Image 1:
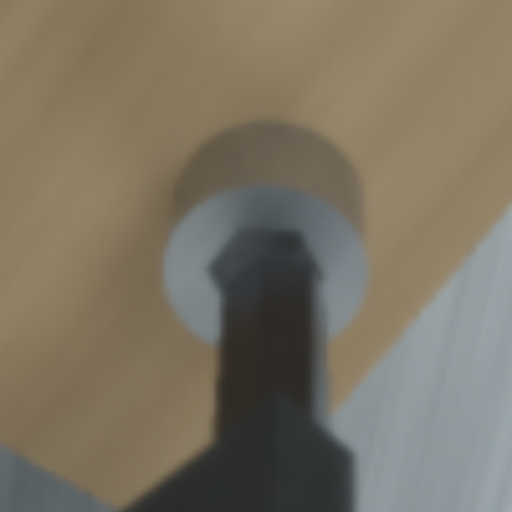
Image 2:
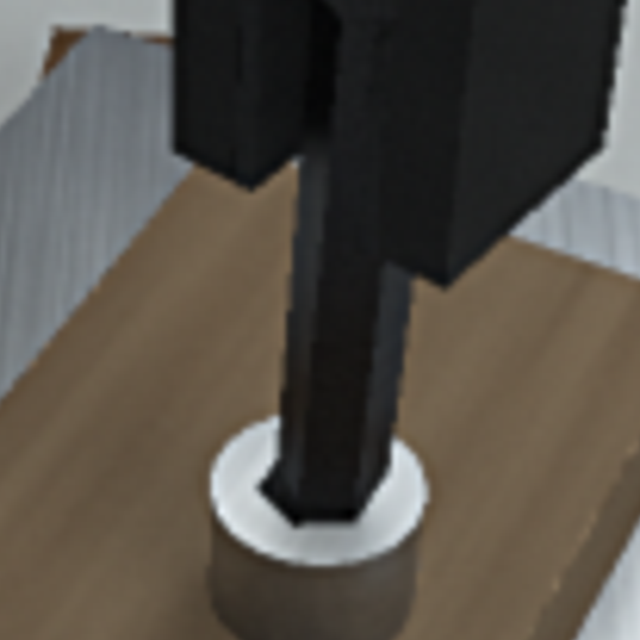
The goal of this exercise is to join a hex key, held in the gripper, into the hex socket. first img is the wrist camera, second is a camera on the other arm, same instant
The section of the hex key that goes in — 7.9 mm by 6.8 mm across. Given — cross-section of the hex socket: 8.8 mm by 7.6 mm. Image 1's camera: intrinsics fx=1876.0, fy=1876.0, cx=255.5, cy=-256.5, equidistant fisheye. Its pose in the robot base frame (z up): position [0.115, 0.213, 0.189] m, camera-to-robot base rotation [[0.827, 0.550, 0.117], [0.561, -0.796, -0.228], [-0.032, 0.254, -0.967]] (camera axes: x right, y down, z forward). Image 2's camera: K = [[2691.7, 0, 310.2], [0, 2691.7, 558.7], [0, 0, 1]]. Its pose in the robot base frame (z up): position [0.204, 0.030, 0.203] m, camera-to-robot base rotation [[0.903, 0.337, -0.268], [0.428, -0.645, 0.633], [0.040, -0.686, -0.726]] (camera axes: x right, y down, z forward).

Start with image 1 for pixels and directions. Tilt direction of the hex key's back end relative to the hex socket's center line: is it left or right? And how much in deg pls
right, 1°

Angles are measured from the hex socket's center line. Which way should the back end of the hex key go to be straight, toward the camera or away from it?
Toward the camera, by 5°.

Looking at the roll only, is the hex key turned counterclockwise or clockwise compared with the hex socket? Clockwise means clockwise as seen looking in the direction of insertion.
clockwise

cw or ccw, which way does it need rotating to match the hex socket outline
ccw

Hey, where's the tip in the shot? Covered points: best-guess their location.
(275, 292)

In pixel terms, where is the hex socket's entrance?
(265, 273)

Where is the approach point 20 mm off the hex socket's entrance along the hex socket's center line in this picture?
(256, 432)

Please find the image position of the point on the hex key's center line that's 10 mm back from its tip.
(273, 379)

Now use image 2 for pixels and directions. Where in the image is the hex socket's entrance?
(318, 486)

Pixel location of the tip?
(331, 472)

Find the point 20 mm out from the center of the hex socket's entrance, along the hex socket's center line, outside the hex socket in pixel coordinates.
(331, 266)

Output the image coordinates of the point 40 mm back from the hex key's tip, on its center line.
(379, 22)

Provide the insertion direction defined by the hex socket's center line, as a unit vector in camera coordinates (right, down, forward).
[-0.04, 0.69, 0.73]

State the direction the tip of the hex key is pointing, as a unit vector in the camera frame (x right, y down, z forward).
[-0.06, 0.62, 0.78]

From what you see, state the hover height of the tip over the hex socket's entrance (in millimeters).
1.8 mm

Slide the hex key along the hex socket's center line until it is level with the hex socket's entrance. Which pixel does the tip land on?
(330, 490)

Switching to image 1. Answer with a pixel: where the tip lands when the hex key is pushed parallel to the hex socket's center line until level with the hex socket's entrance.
(276, 279)
